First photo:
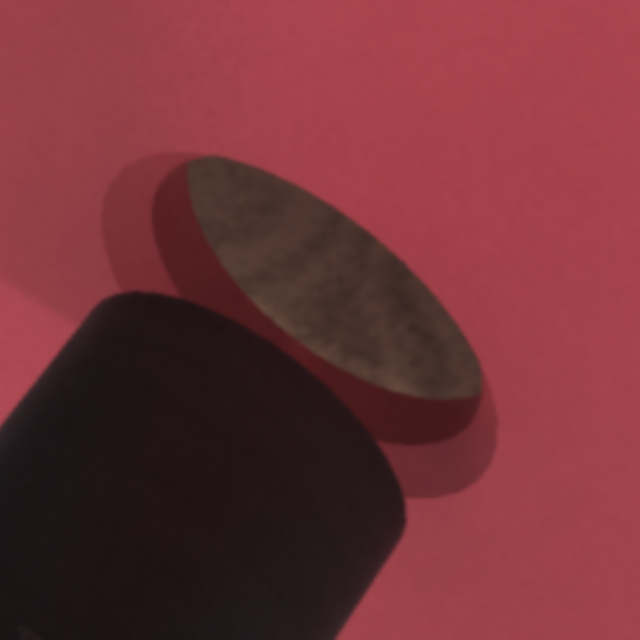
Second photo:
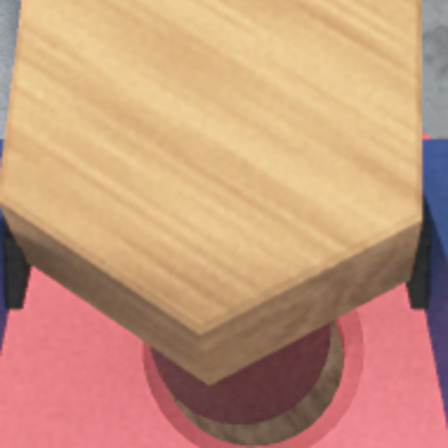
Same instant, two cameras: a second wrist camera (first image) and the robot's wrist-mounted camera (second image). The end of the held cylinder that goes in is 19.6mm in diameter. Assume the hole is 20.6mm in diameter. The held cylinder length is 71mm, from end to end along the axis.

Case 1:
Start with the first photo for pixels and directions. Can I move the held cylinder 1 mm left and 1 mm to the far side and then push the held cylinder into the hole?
Not yet. That move goes the wrong way. Move the held cylinder 1 mm left and 1 mm to the near side. Then slide it straight in.
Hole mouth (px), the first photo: (291, 329)
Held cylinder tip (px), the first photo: (240, 428)
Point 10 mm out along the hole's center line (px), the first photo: (186, 465)
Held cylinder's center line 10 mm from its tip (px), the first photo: (133, 576)
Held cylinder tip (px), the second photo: (239, 329)
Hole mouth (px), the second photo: (253, 345)
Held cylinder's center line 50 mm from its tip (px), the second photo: (224, 181)
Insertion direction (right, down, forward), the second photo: [0.00, 0.51, 0.86]
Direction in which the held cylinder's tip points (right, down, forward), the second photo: [0.04, 0.52, 0.85]
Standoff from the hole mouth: 6 mm
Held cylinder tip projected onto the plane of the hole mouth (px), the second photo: (239, 342)
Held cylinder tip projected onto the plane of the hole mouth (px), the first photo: (300, 350)
